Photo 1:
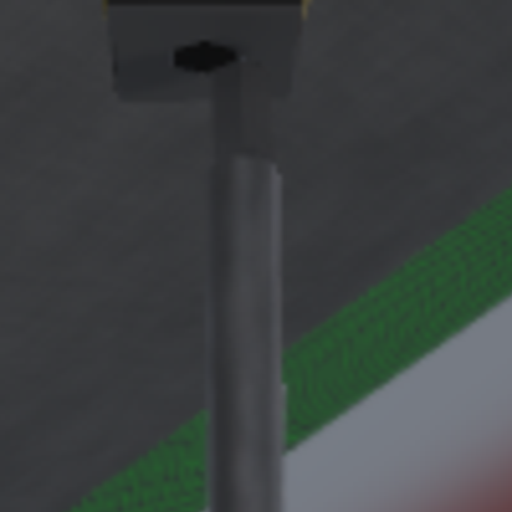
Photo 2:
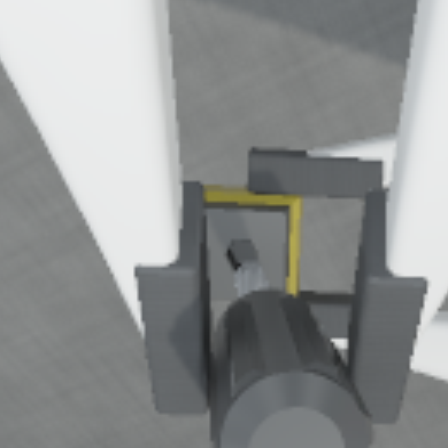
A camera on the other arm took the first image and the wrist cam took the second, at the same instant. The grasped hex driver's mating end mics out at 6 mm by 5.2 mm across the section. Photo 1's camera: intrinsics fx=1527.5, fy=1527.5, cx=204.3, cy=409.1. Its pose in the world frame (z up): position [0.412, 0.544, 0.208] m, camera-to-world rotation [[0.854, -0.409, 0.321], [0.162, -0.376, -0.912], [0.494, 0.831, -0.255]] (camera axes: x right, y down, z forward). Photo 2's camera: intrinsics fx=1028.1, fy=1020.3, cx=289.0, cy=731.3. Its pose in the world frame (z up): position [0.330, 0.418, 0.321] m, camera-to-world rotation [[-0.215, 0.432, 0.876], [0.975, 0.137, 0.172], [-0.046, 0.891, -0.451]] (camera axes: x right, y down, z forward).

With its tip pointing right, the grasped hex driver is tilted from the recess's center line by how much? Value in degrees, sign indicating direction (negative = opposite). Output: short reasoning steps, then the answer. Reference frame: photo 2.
Tip at (250, 276)
50 mm back along its center line: (265, 335)
If it were straight, that would be at (217, 332)
The difference has a component of 48.1 px right
At about 6.39 px/mm, that's 48.1 / 6.39 = 7.5 mm
Its rear end leans asin(7.5 / 50) = 9° that way, so its tip points left
Answer: -9
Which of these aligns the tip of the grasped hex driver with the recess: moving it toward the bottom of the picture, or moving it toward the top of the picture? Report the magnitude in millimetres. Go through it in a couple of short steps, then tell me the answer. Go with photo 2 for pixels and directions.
Tip at (250, 276), recess at (241, 255)
Gap along the axis ≈ 2.7 mm
Pushed straight in, it lands at (251, 273)
Its miss has a component of 17.9 px toward the bottom of the picture
Scale that way ≈ 5.46 px/mm
Offset = 17.9 / 5.46 = 3.3 mm
Answer: 3.3 mm up
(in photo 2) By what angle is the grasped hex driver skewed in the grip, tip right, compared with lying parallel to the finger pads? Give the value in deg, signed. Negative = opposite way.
-5
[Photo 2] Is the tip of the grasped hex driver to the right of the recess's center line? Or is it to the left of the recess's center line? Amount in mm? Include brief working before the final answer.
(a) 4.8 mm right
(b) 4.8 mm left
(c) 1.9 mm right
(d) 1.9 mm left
Tip at (250, 276), recess at (241, 255)
Gap along the axis ≈ 2.7 mm
Pushed straight in, it lands at (251, 273)
Its miss has a component of 9.5 px right
Scale that way ≈ 5.04 px/mm
Offset = 9.5 / 5.04 = 1.9 mm
Answer: c
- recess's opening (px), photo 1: (205, 59)
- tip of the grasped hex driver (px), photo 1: (241, 76)
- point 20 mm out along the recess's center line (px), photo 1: (205, 270)
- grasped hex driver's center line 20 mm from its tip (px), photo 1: (243, 278)
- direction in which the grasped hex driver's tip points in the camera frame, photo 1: [0.00, -0.92, 0.39]
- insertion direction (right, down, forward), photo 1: [0.00, -0.97, 0.25]
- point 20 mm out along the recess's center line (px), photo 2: (229, 273)
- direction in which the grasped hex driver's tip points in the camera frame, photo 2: [-0.08, -0.56, 0.83]
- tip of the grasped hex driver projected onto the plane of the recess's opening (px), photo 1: (241, 48)
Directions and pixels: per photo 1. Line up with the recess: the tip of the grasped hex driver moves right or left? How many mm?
3.2 mm left
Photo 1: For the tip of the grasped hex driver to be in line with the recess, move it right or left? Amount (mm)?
3.2 mm left
